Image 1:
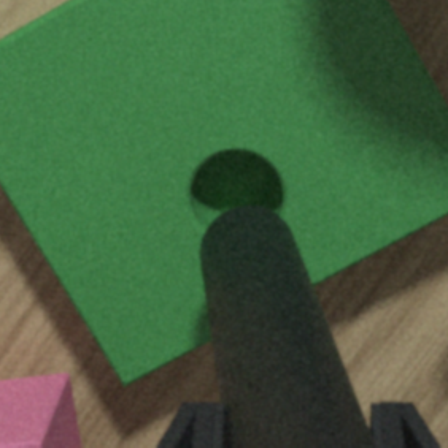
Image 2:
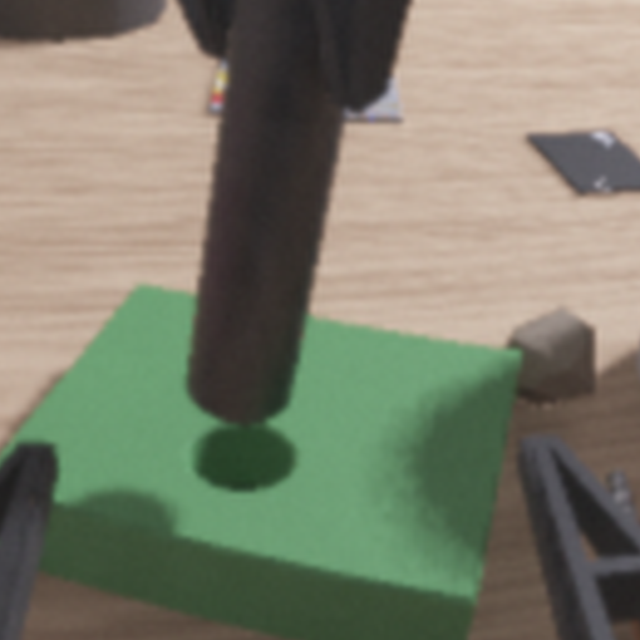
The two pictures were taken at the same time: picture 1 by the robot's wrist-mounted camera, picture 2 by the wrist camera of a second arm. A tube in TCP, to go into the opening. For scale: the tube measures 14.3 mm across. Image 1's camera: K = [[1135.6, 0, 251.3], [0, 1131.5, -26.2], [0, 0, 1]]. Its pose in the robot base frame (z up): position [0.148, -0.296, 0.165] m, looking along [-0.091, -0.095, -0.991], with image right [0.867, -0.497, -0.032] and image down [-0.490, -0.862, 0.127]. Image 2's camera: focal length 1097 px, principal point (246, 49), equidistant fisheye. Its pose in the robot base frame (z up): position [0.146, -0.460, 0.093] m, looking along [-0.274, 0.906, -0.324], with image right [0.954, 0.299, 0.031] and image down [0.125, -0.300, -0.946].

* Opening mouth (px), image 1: (236, 197)
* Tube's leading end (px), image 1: (248, 252)
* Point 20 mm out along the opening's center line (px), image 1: (230, 242)
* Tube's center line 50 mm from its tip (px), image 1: (293, 426)
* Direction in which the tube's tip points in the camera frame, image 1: [-0.10, -0.12, 0.99]
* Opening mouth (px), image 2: (241, 454)
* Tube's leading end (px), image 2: (238, 387)
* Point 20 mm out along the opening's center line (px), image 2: (245, 340)
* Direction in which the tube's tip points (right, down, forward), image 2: [-0.13, 0.91, 0.41]
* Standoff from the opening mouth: 15.1 mm
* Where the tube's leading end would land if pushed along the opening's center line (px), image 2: (235, 472)
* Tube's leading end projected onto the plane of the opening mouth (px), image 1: (251, 217)
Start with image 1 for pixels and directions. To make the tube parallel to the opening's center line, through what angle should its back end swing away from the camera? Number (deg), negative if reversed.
1
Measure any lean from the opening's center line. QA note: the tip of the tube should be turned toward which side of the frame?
Right
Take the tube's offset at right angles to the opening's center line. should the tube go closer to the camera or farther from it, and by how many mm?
closer to the camera, 3.0 mm
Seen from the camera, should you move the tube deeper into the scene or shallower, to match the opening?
Shallower
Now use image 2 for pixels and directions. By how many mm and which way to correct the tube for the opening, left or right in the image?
0.7 mm right
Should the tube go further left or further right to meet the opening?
right
